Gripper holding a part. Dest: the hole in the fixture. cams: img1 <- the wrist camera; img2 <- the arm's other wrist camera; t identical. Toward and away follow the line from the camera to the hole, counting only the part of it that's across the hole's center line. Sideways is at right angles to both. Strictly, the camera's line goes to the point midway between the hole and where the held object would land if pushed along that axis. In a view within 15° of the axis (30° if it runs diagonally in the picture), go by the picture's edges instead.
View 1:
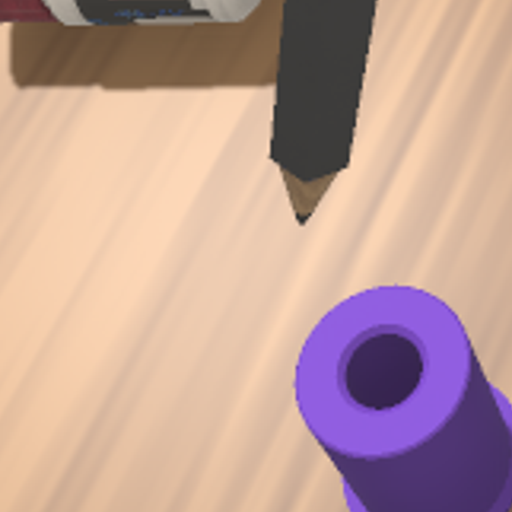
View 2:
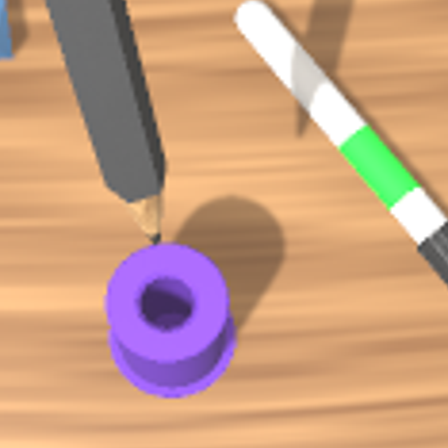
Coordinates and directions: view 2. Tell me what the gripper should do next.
Swing the part's rear end 6 degrees to the right and 15 degrees toward the bottom of the picture, pivoting on its bottom. Then slide it straight in.
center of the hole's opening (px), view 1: (382, 368)
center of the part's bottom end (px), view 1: (301, 221)
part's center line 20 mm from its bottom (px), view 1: (313, 138)
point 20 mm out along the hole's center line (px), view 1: (349, 310)
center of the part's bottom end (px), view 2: (156, 243)
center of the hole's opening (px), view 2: (167, 301)
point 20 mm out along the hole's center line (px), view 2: (163, 278)
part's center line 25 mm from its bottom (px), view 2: (130, 153)
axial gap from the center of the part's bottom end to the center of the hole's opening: 0.0450 m
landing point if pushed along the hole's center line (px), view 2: (165, 301)
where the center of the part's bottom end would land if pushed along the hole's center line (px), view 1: (383, 366)
